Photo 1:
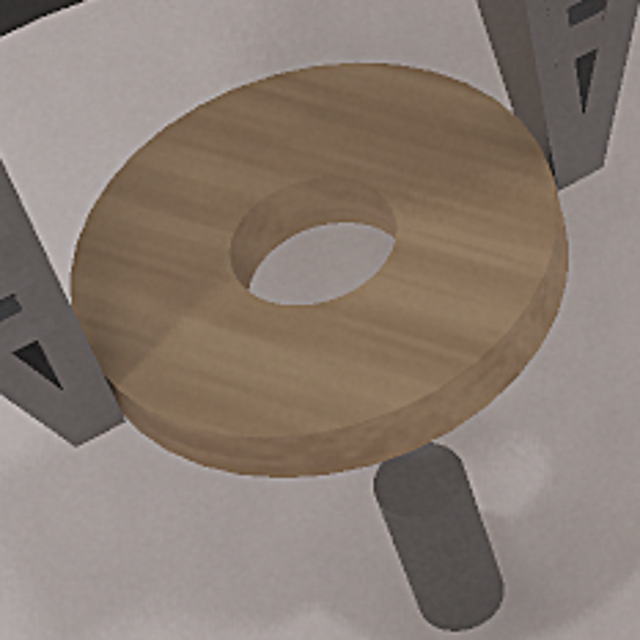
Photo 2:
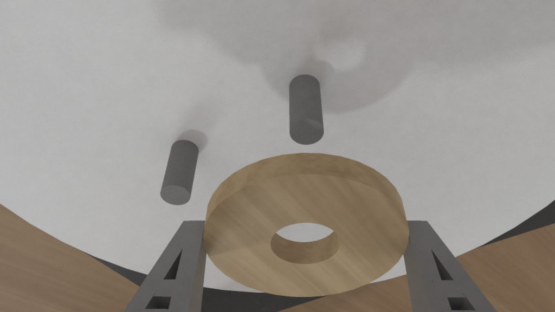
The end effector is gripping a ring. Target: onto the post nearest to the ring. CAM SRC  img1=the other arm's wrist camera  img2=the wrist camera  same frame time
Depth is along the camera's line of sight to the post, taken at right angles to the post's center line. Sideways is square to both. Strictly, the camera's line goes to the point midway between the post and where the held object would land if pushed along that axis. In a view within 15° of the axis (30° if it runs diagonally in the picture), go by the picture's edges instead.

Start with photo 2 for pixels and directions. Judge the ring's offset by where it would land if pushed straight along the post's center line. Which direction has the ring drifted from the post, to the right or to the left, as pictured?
It has drifted to the left.
